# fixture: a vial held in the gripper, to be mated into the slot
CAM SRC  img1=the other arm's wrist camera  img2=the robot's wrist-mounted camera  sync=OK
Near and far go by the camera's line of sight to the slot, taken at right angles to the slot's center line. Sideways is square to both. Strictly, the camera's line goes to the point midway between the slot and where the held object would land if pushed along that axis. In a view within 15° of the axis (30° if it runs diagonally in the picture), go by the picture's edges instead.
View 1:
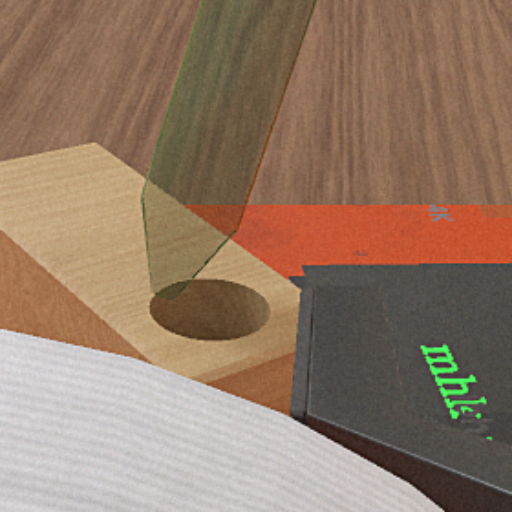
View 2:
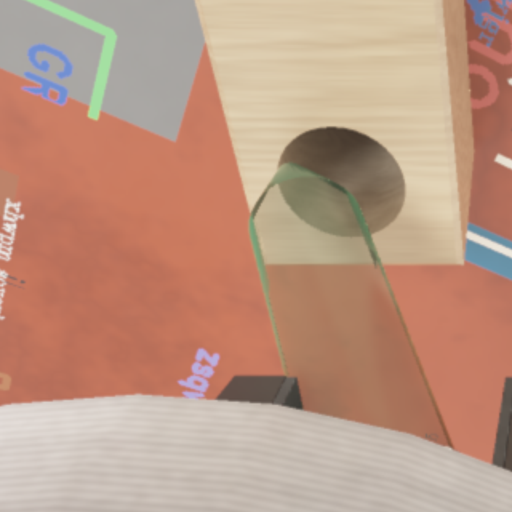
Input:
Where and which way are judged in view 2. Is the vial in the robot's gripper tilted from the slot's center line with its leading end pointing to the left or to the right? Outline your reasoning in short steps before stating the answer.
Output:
Leading end at (290, 174)
50 mm back along its center line: (364, 404)
If it were straight, that would be at (211, 419)
The difference has a component of 141.4 px to the right
At about 9.37 px/mm, that's 141.4 / 9.37 = 15.1 mm
Its back end leans asin(15.1 / 50) = 18° that way, so its leading end points to the left
Answer: left
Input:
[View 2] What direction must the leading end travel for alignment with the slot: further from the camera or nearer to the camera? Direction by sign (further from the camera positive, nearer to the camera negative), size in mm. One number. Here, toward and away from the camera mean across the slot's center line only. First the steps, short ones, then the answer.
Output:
View 2: leading end at (290, 174), slot at (342, 184)
View 1: leading end at (163, 294), slot at (210, 308)
Let g be the gap along the axis, d the offset away from view 2's camera, and s the offset to the right in view 2
s ≈ -7.3 mm
In view 2 it looks 0.8 mm out along the axis: 0.55 g + 0.83 d + 0.03 s = 0.8
In view 1 it looks 1.8 mm out along the axis: 0.86 g - 0.5 d + 0.11 s = 1.8
Solving: g = 2.7 mm, d = -0.6 mm
Answer: 0.6
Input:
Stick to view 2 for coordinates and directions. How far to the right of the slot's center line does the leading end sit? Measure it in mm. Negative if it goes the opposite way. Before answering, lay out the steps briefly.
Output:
Leading end at (290, 174), slot at (342, 184)
Gap along the axis ≈ 2.8 mm
Pushed straight in, it lands at (293, 164)
Its miss has a component of 52.2 px to the left
Scale that way ≈ 7.17 px/mm
Offset = 52.2 / 7.17 = 7.3 mm
Answer: -7.3
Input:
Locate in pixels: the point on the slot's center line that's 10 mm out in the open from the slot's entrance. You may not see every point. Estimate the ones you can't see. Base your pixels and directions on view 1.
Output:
(212, 251)
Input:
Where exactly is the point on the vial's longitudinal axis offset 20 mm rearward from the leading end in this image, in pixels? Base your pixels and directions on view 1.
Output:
(203, 172)
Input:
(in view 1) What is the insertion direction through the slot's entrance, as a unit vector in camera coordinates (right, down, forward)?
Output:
[-0.10, 0.83, 0.55]
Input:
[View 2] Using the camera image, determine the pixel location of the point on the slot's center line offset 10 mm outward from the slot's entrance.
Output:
(332, 222)
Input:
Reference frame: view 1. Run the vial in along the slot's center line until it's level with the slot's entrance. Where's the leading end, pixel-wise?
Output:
(162, 309)
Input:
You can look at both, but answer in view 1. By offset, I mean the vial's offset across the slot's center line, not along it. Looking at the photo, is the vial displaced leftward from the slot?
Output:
Yes
